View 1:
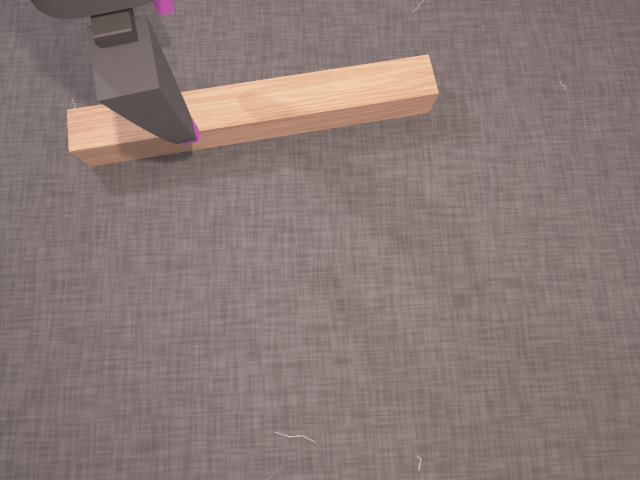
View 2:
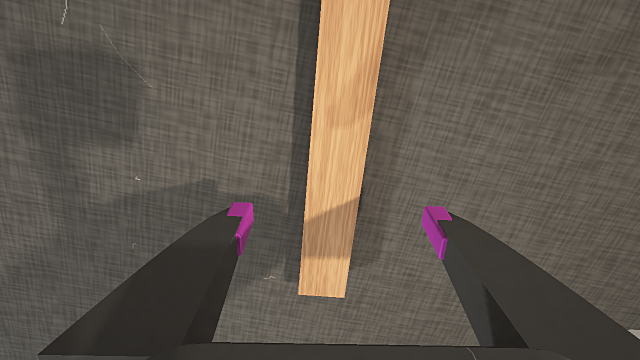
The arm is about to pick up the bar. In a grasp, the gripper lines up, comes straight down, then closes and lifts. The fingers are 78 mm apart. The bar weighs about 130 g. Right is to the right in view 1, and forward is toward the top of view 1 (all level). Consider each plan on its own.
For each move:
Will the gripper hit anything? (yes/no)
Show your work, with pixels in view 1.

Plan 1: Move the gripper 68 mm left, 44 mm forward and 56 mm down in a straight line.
Path of the gripper's tip: (177, 69) to (116, 64)
Height above the table: 70 mm to 15 mm
After 79 mm, a finger hits the bar at (129, 125).
Answer: yes

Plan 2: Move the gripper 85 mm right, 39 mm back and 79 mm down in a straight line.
Path of the gripper's tip: (177, 69) to (320, 180)
Height above the table: 70 mm to -9 mm
After 69 mm, a finger hits the bar at (248, 89).
Answer: yes
